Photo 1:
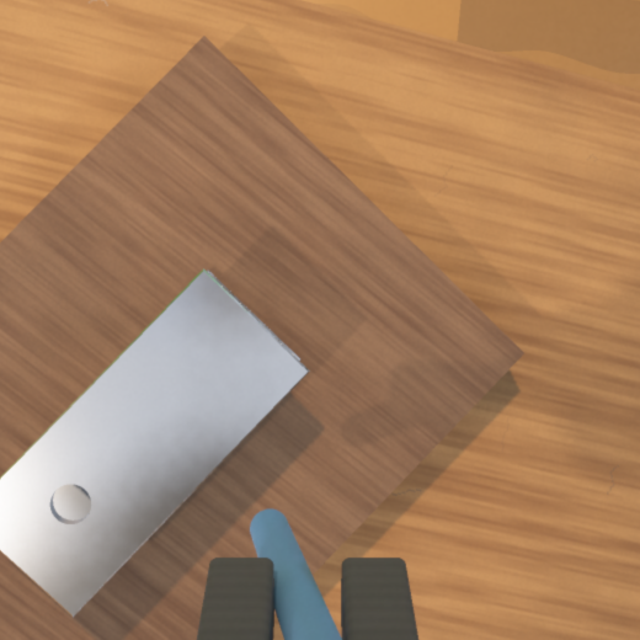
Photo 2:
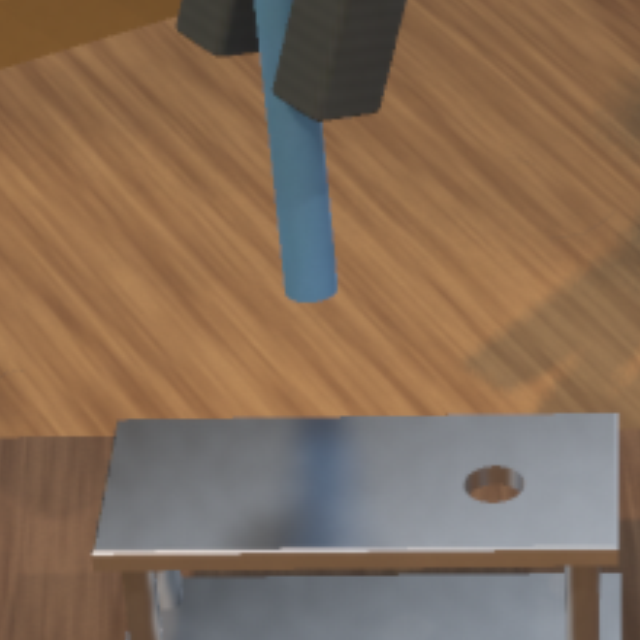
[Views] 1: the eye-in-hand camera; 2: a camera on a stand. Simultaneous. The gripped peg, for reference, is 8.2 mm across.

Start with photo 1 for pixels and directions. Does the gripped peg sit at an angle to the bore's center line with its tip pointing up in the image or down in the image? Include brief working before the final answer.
Tip at (269, 527)
50 mm back along its center line: (308, 628)
If it were straight, that would be at (280, 616)
The difference has a component of 13.9 px down in the image
At about 6.32 px/mm, that's 13.9 / 6.32 = 2.2 mm
Its rear end leans asin(2.2 / 50) = 3° that way, so its tip points up in the image
Final answer: up
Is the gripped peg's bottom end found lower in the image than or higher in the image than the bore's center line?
lower
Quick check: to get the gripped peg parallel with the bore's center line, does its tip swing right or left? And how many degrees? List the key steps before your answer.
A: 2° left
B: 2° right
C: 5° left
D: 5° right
Tip at (269, 527)
50 mm back along its center line: (308, 628)
If it were straight, that would be at (280, 616)
The difference has a component of 27.8 px right
At about 6.39 px/mm, that's 27.8 / 6.39 = 4.4 mm
Its rear end leans asin(4.4 / 50) = 5° that way, so its tip points left
Final answer: D
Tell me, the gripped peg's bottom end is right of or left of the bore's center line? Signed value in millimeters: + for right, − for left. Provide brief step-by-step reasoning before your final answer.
Tip at (269, 527), bore at (70, 504)
Gap along the axis ≈ 12.8 mm
Pushed straight in, it lands at (267, 512)
Its miss has a component of 196.5 px right
Scale that way ≈ 4.52 px/mm
Offset = 196.5 / 4.52 = 43.5 mm
Final answer: +43.5
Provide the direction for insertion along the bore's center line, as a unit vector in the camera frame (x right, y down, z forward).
[-0.08, -0.03, 1.00]
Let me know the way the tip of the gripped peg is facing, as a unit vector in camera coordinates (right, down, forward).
[-0.16, -0.08, 0.98]
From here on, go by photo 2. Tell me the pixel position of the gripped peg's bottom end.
(311, 289)
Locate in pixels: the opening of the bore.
(494, 484)
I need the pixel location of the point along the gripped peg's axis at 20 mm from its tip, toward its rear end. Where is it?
(299, 172)
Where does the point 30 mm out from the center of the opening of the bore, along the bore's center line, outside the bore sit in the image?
(486, 315)
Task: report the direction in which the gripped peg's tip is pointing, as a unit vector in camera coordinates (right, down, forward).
[0.07, 0.86, 0.51]
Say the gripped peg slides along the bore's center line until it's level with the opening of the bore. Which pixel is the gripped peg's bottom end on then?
(317, 358)
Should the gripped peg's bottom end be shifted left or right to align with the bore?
right
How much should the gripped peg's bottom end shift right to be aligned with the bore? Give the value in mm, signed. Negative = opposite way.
+25.5
